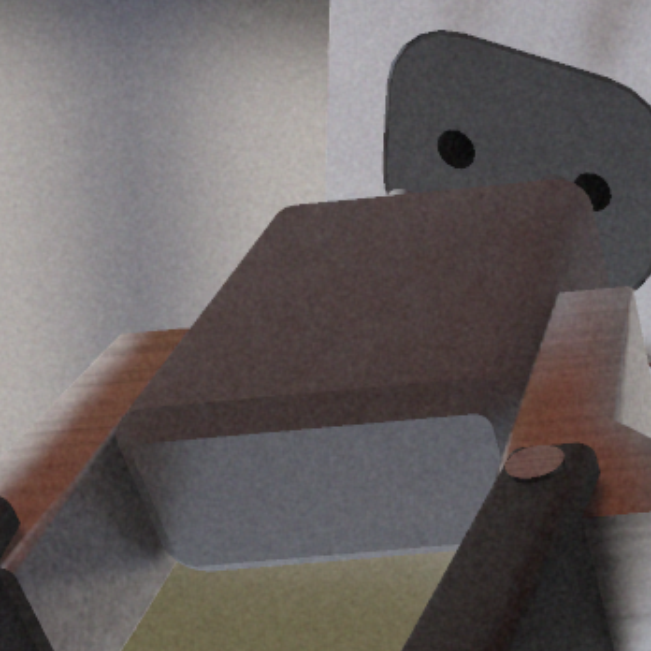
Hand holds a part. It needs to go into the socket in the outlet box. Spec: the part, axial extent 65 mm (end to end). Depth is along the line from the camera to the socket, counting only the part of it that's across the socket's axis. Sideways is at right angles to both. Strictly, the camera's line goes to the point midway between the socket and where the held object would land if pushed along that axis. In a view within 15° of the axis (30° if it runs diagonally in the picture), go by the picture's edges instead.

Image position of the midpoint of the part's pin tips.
(478, 196)
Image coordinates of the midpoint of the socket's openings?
(523, 170)
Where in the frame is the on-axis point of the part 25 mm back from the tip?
(433, 287)
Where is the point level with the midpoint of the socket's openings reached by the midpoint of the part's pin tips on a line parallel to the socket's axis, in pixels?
(517, 163)
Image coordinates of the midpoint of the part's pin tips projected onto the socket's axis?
(485, 204)
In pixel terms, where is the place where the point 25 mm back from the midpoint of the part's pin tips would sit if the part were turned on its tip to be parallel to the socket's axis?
(381, 278)
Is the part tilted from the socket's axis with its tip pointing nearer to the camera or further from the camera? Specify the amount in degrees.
9° further
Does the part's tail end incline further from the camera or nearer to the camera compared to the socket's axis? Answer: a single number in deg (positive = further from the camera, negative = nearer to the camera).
-9
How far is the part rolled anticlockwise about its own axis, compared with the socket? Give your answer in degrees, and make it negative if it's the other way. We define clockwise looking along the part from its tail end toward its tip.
+19
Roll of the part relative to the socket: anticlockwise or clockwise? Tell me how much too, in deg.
19° anticlockwise
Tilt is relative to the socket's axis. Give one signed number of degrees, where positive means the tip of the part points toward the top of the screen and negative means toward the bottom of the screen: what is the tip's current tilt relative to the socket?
10
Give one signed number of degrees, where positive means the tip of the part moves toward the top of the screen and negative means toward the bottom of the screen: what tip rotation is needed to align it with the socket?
-10
